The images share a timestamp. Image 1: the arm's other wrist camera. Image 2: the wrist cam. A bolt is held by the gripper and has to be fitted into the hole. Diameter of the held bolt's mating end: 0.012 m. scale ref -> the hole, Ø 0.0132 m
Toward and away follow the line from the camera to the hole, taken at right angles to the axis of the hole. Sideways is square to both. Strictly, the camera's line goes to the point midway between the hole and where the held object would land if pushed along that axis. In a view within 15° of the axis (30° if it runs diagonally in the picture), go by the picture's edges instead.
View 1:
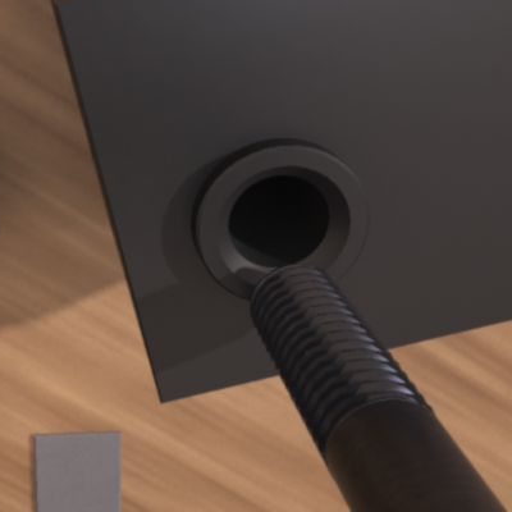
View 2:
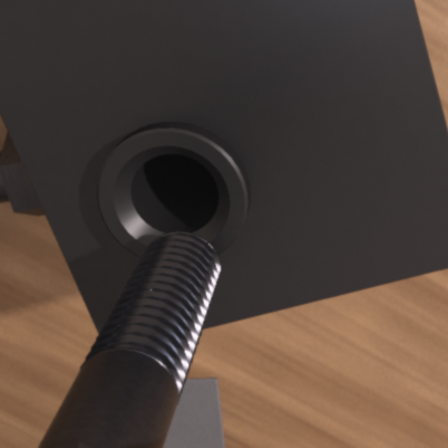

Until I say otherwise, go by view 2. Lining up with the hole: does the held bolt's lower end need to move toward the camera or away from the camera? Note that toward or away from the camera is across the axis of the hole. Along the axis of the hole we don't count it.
toward

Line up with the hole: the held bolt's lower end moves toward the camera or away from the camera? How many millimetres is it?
toward, 8 mm

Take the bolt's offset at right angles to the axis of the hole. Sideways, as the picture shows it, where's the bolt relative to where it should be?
Too far right

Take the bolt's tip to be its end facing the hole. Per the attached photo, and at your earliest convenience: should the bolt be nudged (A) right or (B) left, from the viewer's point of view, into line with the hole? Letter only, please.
B

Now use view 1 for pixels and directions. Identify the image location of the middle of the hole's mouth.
(283, 228)

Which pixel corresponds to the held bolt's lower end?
(293, 302)

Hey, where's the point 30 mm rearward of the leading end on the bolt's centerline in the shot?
(388, 453)

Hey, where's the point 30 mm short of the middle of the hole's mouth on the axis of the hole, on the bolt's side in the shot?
(375, 356)

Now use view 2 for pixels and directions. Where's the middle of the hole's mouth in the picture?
(171, 200)

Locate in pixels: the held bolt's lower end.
(182, 265)

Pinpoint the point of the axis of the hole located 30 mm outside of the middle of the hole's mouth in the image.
(110, 312)

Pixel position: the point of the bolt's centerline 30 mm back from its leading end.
(125, 397)

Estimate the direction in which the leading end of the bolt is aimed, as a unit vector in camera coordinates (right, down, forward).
[0.00, -0.32, 0.95]

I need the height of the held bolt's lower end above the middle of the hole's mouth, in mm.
3 mm

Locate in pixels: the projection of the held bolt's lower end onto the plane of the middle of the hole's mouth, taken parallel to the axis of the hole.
(186, 256)

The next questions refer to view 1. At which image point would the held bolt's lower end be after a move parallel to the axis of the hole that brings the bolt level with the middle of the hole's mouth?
(287, 292)
